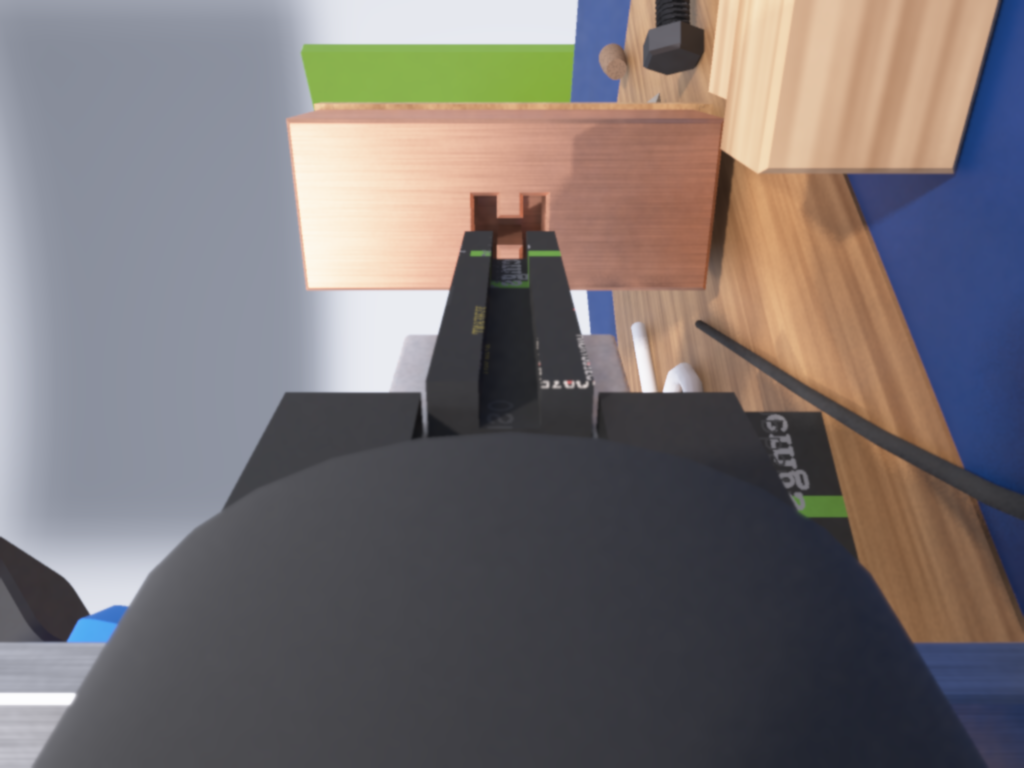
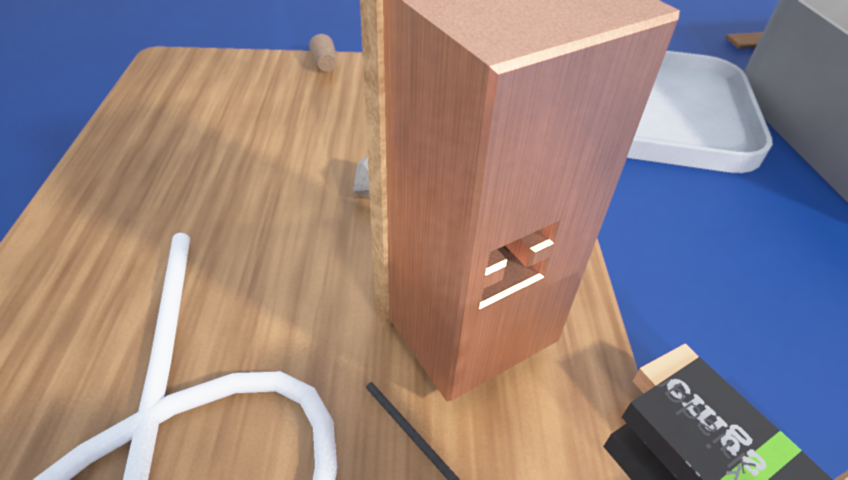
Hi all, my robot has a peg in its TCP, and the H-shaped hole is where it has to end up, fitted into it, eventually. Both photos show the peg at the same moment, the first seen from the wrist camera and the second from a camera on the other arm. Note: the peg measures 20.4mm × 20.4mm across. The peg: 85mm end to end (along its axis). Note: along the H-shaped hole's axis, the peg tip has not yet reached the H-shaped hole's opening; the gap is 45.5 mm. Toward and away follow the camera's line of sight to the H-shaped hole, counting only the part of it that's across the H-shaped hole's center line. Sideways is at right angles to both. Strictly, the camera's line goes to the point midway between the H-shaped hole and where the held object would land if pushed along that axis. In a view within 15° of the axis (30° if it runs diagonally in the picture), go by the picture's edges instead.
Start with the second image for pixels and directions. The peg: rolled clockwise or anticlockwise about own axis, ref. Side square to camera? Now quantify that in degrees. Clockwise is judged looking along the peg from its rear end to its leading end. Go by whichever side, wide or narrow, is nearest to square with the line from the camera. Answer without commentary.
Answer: 35° clockwise
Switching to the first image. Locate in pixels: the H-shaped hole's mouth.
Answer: [509, 232]
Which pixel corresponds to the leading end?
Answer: [509, 274]
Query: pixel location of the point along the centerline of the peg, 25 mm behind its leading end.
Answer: [509, 308]
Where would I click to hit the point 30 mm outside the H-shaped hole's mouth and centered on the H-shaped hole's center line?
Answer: [509, 258]
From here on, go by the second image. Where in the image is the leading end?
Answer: [649, 402]
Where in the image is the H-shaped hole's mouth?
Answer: [518, 265]
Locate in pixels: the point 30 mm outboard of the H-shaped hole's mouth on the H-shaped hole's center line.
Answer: [599, 349]
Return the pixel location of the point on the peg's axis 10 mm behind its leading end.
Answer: [686, 441]
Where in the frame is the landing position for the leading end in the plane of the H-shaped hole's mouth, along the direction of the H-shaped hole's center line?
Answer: [519, 265]
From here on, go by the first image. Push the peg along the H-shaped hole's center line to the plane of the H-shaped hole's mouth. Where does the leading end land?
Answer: [509, 232]
